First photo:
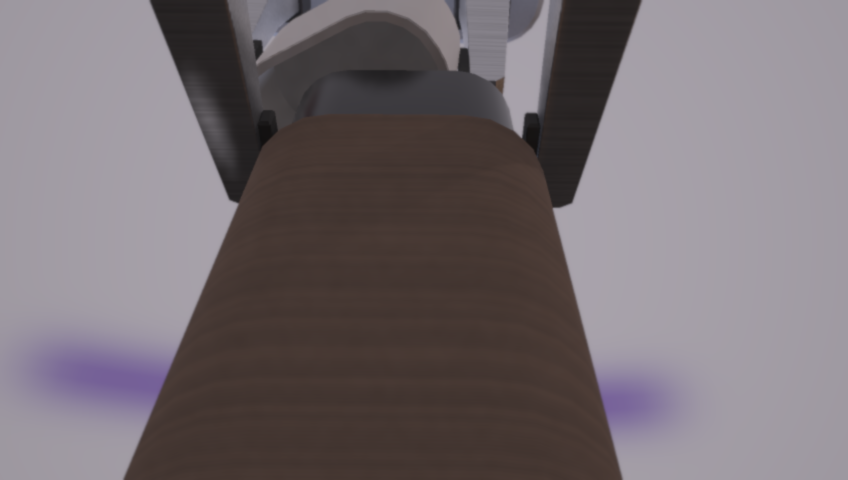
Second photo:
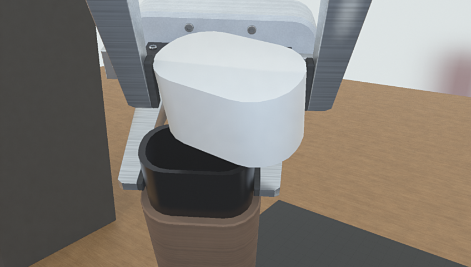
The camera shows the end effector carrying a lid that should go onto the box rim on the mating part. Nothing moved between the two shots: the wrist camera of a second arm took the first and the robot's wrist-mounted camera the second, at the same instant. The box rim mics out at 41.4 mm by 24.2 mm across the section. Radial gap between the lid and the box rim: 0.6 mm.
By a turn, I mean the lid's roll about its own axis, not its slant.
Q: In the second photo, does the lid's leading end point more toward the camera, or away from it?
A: away
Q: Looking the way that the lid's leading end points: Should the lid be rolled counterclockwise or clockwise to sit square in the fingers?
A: counterclockwise
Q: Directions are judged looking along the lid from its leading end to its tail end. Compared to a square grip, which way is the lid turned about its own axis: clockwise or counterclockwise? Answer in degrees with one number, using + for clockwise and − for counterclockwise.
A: -30
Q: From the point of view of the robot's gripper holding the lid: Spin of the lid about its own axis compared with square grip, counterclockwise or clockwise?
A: clockwise
